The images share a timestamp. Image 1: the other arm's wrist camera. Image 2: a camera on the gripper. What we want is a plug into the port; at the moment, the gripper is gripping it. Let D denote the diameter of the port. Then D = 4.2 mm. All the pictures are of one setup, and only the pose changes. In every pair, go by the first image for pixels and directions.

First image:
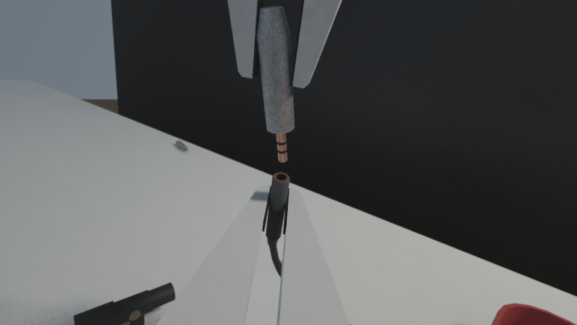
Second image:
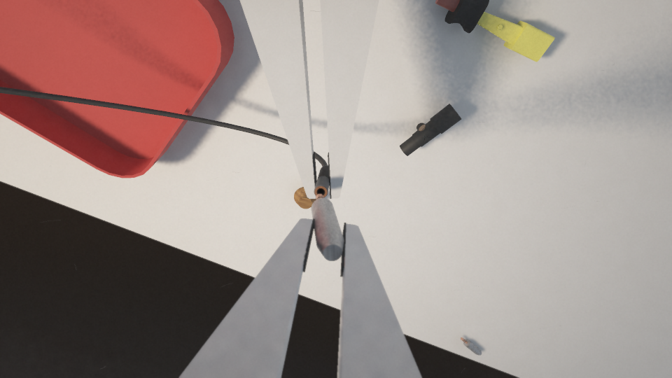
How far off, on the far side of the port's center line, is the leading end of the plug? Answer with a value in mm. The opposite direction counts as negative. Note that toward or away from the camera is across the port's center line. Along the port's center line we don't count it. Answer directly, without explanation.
-1.0
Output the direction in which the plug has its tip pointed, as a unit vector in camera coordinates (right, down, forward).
[0.05, 0.83, 0.55]

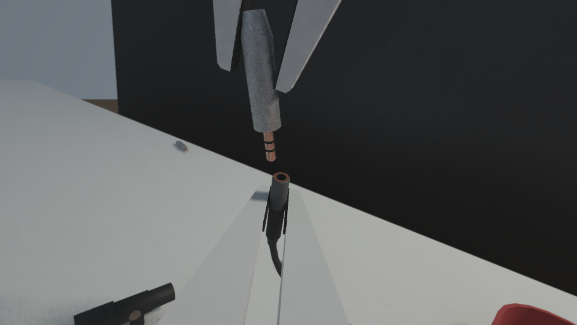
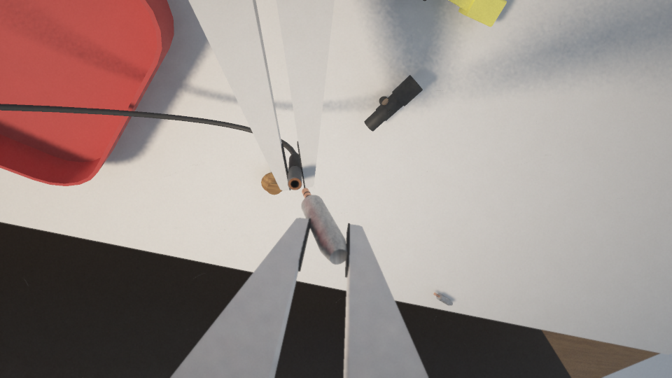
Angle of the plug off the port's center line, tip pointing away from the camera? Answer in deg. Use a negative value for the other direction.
-2
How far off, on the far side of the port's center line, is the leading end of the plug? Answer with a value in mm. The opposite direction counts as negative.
1.0
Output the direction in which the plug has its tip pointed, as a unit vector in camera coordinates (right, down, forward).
[0.07, 0.85, 0.52]

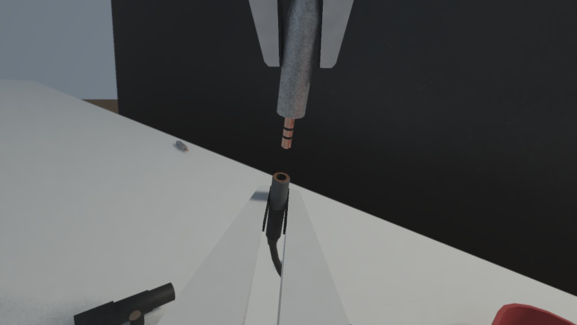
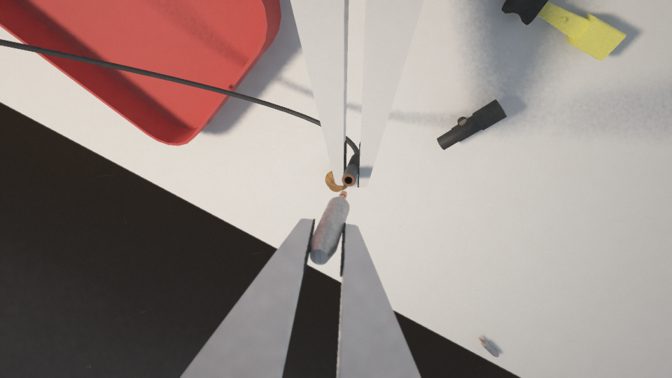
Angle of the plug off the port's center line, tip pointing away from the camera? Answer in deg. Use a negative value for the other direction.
0
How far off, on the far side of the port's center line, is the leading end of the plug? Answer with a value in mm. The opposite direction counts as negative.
1.3
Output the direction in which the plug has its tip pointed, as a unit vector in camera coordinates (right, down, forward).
[-0.13, 0.83, 0.55]

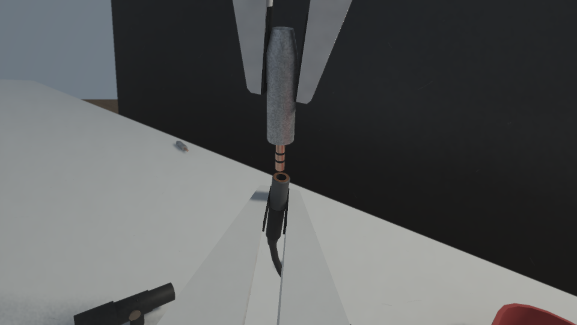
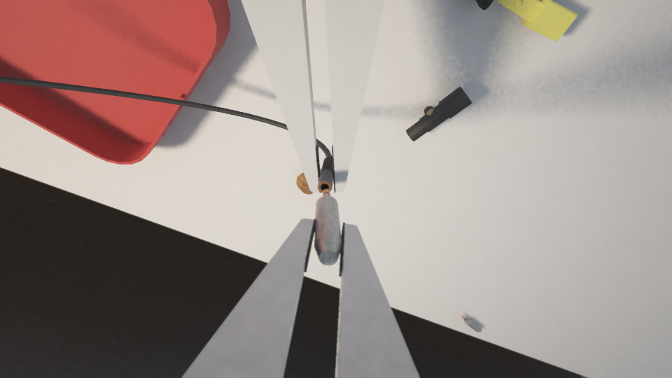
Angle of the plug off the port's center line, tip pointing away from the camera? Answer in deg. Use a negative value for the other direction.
1
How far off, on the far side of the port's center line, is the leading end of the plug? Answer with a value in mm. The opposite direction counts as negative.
0.9
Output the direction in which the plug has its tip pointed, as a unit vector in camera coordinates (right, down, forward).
[-0.03, 0.83, 0.56]

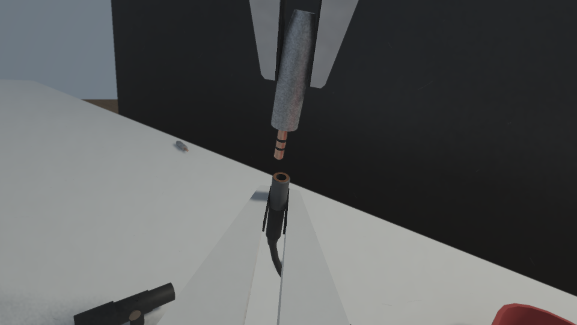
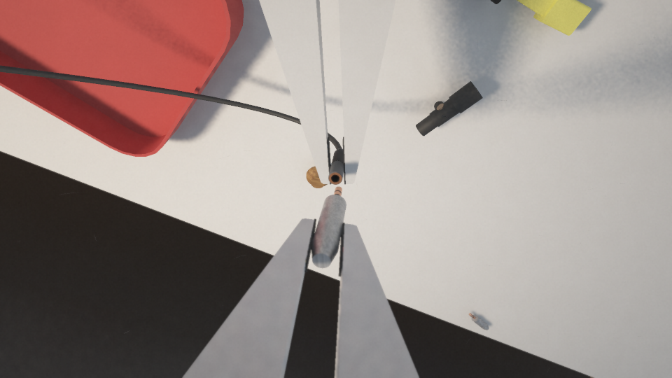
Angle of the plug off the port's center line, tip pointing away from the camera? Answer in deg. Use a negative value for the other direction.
-2
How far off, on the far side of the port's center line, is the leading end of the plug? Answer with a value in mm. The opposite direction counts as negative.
2.1
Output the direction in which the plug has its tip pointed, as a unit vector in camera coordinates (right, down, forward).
[-0.17, 0.84, 0.52]
